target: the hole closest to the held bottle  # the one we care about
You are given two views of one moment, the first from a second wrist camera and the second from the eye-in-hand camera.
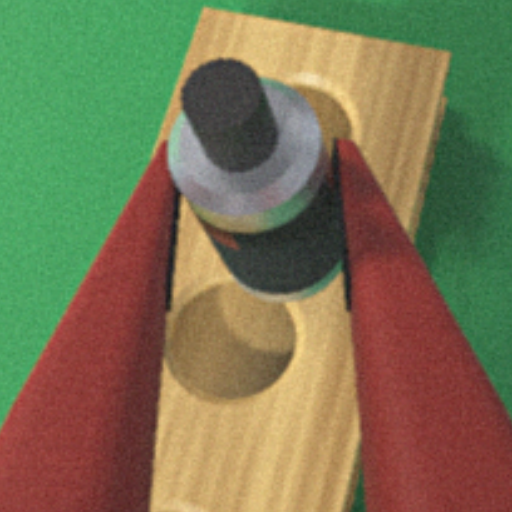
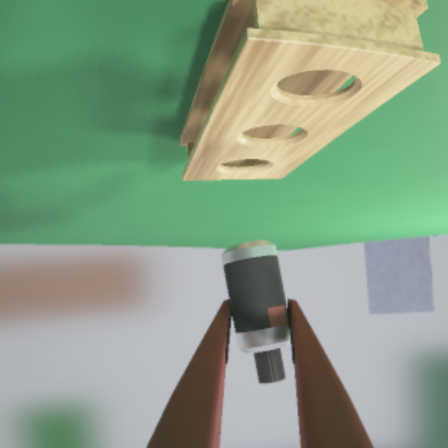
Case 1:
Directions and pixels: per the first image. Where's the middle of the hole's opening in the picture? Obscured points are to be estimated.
[233, 335]
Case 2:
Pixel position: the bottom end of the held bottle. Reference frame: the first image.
[288, 244]
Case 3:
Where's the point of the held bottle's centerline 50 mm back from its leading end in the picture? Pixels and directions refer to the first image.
[221, 95]
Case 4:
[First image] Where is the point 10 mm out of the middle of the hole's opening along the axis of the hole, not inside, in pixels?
[227, 316]
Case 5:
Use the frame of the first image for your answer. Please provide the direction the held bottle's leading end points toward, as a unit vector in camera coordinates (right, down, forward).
[0.18, 0.43, 0.89]
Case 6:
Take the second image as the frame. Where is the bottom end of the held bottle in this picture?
[247, 245]
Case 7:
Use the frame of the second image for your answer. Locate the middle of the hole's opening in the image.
[272, 136]
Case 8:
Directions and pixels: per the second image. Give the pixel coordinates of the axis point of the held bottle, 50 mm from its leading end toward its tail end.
[272, 379]
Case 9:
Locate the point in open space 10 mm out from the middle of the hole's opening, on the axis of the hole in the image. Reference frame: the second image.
[274, 161]
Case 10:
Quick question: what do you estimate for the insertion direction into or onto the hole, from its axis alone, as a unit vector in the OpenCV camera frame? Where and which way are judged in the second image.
[-0.08, -1.00, -0.04]
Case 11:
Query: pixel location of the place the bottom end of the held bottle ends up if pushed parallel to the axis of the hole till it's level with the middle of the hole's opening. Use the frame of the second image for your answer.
[239, 138]
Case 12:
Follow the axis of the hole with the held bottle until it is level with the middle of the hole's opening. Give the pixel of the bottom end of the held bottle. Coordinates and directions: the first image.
[300, 333]
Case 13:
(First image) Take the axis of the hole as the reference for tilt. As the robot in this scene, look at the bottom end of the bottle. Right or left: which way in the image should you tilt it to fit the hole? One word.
left
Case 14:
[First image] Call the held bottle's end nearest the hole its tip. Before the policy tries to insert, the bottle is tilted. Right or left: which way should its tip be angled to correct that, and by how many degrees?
Left, 6.4 degrees
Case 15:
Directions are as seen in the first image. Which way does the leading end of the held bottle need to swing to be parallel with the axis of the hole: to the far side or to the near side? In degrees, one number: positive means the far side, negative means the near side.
-1.0
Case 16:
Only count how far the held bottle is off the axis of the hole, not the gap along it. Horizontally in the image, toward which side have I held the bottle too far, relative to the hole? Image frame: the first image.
The right.
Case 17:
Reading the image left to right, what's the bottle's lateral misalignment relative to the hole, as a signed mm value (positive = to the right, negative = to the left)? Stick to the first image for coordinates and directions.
+12 mm
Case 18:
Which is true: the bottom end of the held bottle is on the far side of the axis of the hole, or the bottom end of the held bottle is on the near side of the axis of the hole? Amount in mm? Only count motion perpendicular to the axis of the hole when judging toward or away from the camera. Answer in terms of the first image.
Near side, 3 mm
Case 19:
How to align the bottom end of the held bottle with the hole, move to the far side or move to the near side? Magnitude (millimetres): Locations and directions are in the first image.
Far side, 3 mm
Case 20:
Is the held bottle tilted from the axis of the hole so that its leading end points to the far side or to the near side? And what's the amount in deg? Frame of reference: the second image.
Far side, 2.1°
